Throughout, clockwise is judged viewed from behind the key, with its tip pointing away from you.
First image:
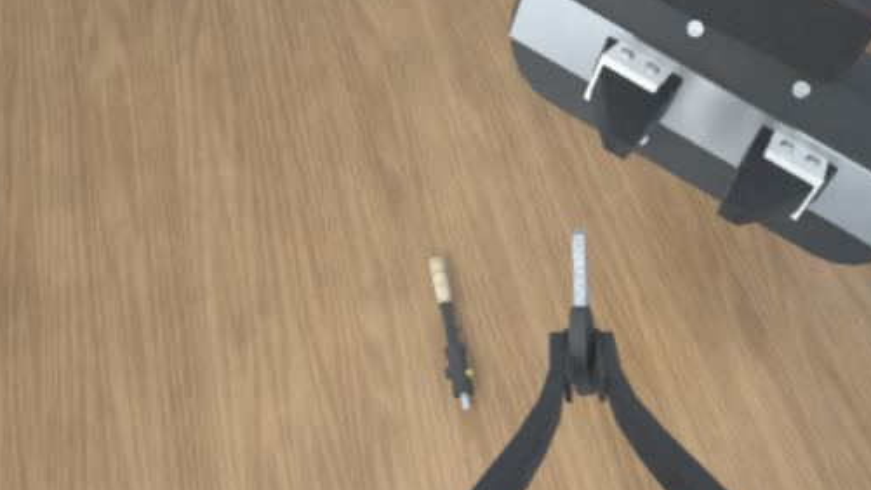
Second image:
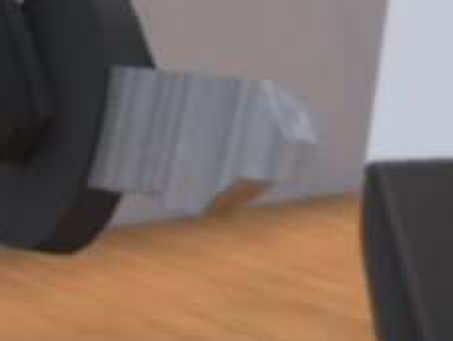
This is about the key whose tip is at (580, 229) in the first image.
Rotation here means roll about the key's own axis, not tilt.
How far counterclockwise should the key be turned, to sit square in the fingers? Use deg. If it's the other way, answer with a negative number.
-11
